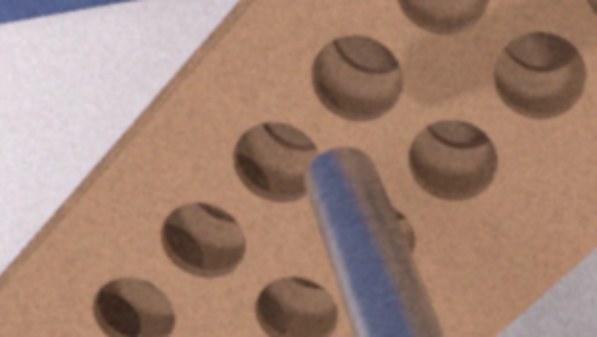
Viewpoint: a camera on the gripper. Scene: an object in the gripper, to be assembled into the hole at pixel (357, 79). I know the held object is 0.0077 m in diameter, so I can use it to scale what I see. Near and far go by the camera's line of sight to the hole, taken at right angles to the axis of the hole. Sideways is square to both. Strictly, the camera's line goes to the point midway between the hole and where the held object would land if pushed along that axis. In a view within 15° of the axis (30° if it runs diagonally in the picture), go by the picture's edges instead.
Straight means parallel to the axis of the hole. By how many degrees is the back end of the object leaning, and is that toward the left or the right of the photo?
21°, toward the right.

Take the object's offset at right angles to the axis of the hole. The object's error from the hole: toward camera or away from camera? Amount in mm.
Away from camera, 6 mm.

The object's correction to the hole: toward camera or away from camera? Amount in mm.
Toward camera, 6 mm.
